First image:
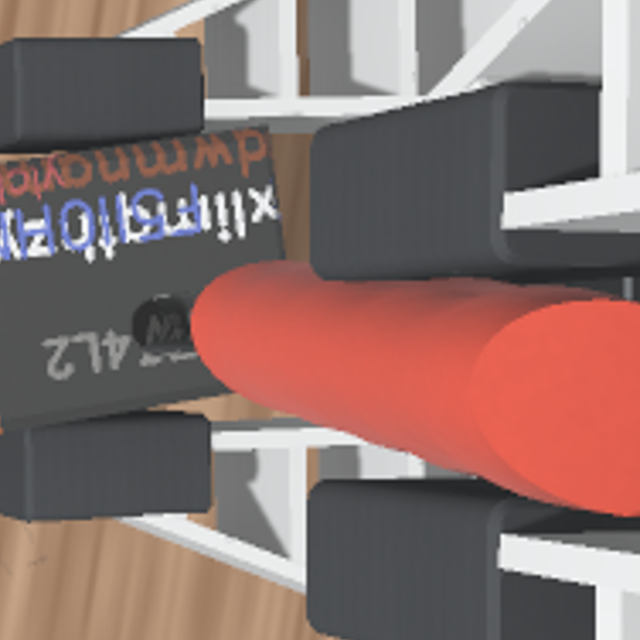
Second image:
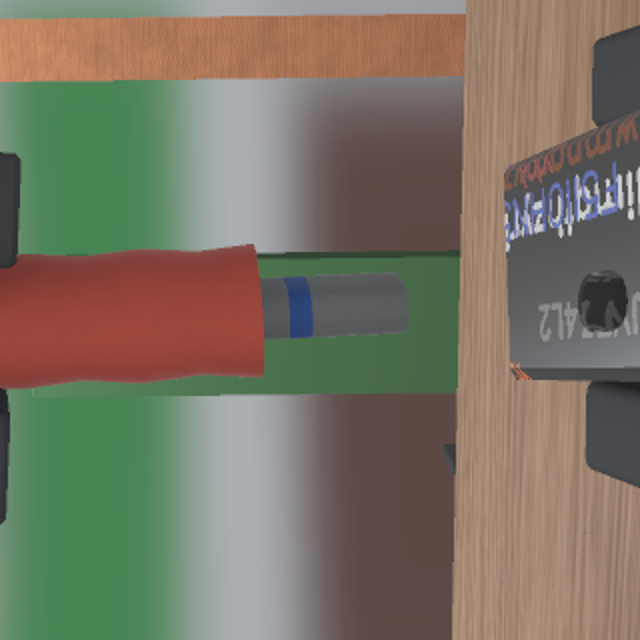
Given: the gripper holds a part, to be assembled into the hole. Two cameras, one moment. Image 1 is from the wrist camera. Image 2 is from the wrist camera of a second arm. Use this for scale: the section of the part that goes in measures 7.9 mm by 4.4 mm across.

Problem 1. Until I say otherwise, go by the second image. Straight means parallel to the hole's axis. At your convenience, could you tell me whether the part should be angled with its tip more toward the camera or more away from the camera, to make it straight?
Away
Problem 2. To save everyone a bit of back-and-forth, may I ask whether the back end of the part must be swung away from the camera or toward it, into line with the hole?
Toward
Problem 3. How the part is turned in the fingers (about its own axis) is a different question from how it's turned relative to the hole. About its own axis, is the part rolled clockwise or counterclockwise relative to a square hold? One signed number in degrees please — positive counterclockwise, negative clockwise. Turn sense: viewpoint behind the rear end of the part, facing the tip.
-14
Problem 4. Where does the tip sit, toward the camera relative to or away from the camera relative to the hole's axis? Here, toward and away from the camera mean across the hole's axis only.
away
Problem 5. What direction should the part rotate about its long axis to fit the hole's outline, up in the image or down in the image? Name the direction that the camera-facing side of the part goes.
up
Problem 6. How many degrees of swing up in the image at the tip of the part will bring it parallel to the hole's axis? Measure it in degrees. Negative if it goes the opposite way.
-3
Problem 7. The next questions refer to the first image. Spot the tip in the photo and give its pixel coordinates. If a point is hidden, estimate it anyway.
[248, 327]
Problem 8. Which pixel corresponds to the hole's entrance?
[176, 323]
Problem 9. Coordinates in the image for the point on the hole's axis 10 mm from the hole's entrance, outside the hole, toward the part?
[223, 323]
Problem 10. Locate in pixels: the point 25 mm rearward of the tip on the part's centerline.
[362, 352]
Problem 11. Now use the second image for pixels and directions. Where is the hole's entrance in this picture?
[601, 301]
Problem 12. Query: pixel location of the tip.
[401, 301]
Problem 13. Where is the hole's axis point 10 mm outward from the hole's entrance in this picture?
[500, 300]
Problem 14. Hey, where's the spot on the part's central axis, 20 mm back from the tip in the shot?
[182, 312]
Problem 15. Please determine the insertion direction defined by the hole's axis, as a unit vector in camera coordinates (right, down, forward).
[0.98, 0.02, 0.18]
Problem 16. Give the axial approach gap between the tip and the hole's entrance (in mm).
19
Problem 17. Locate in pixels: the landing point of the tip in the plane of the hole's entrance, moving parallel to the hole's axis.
[591, 303]
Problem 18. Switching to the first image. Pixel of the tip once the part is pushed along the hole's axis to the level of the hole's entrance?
[157, 327]
